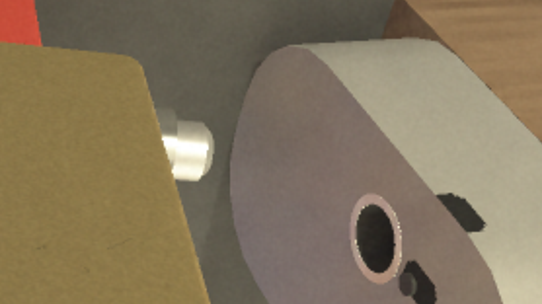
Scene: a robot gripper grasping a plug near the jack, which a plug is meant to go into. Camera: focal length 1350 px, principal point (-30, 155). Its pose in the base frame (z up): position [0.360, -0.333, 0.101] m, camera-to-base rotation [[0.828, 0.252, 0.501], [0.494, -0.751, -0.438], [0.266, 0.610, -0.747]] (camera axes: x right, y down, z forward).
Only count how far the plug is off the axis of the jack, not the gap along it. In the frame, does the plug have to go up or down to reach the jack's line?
It has to go down in the frame.
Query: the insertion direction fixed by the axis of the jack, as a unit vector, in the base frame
[0.91, 0.41, 0.00]
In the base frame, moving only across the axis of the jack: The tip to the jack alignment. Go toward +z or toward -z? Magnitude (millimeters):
12.7 mm +z
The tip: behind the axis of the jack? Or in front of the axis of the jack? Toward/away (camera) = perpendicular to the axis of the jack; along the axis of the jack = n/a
Behind
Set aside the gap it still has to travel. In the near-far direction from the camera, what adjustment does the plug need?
Move it nearer the camera.
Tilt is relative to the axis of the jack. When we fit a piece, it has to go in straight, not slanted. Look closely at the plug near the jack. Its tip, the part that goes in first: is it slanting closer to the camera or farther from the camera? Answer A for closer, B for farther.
A
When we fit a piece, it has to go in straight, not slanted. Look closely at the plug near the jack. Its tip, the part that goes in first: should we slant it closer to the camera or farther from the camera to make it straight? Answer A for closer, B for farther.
B
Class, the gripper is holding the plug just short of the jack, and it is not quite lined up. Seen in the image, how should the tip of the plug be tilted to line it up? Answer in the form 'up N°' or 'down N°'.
up 10°
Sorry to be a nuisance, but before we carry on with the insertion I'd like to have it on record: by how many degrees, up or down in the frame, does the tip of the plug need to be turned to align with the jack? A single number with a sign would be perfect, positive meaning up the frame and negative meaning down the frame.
+10°
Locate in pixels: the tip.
(207, 152)
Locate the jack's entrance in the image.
(375, 238)
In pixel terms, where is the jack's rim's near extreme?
(395, 238)
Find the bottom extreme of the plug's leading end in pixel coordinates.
(205, 173)
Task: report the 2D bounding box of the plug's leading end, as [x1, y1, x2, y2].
[200, 131, 213, 173]
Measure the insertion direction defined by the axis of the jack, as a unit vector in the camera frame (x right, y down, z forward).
[0.96, -0.08, 0.28]
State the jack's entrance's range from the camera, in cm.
12.4 cm
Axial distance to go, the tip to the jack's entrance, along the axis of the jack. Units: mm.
11.0 mm
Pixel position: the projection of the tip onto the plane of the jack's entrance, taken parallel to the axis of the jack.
(312, 143)
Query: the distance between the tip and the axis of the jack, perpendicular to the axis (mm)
12.7
